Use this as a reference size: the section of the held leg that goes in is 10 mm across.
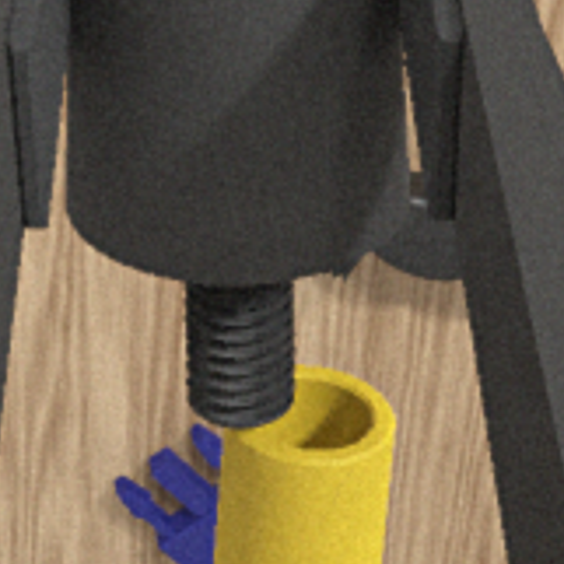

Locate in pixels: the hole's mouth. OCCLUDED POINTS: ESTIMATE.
[310, 410]
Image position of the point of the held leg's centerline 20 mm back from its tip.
[237, 198]
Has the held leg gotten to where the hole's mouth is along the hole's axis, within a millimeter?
yes
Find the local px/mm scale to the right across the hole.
11.2
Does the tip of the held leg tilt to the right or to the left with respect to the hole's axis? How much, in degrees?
4.6 degrees right
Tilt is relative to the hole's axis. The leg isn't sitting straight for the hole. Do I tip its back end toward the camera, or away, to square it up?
Away
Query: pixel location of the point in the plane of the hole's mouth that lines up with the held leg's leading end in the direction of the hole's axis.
[240, 405]
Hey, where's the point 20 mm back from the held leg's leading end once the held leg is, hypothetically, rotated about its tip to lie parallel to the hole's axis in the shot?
[256, 195]
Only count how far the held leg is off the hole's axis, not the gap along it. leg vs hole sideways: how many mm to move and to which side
6 mm, right
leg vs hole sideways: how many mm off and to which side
6 mm, left
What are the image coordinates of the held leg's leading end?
[241, 397]
